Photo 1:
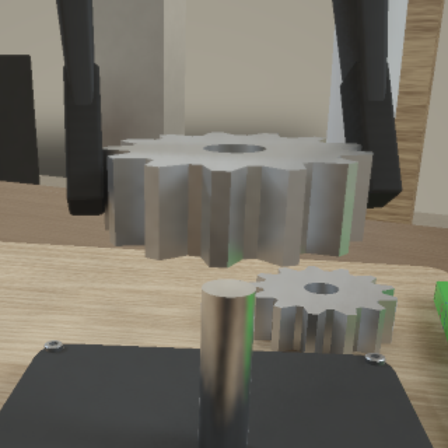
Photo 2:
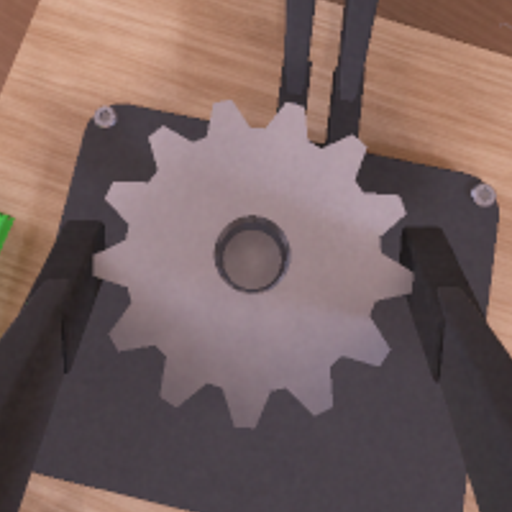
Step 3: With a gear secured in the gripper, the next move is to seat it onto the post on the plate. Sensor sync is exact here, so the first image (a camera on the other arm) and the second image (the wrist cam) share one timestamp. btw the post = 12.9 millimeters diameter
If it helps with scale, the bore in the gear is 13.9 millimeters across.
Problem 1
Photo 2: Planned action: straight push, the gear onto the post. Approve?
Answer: Yes. It's lined up and straight, so guide it straight on.
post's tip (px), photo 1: (228, 287)
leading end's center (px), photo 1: (231, 229)
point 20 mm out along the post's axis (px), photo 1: (231, 204)
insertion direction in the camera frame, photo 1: [0.01, 0.92, 0.38]
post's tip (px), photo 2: (252, 259)
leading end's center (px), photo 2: (252, 256)
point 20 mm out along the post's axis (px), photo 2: (252, 257)
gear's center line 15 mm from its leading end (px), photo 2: (252, 254)
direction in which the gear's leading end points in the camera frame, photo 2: [0.03, 0.25, 0.97]
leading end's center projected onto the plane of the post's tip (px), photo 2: (252, 258)
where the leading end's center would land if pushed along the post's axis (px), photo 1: (228, 288)
